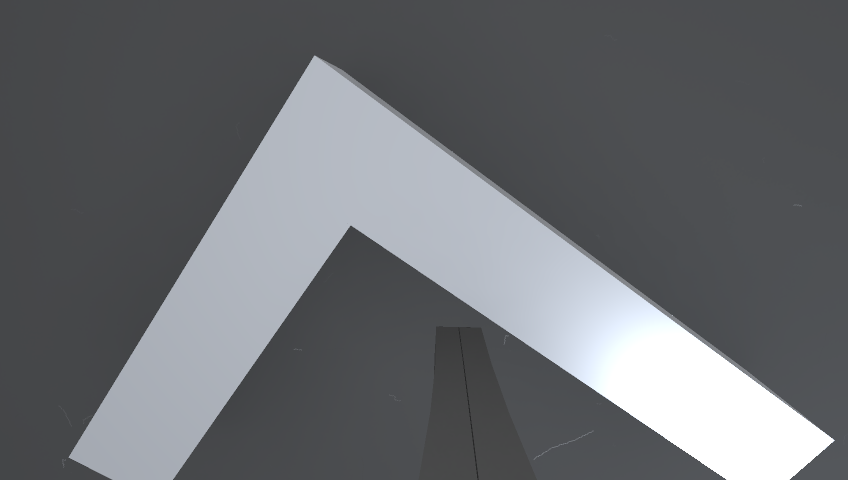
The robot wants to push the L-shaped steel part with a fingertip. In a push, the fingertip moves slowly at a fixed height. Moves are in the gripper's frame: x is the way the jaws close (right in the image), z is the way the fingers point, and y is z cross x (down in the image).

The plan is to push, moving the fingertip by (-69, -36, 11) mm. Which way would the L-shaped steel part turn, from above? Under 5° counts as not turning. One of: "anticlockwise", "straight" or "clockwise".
straight

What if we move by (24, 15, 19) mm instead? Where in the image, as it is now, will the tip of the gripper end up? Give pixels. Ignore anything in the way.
(529, 330)

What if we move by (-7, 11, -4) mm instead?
(424, 383)

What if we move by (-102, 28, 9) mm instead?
(89, 379)

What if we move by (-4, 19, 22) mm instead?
(434, 329)
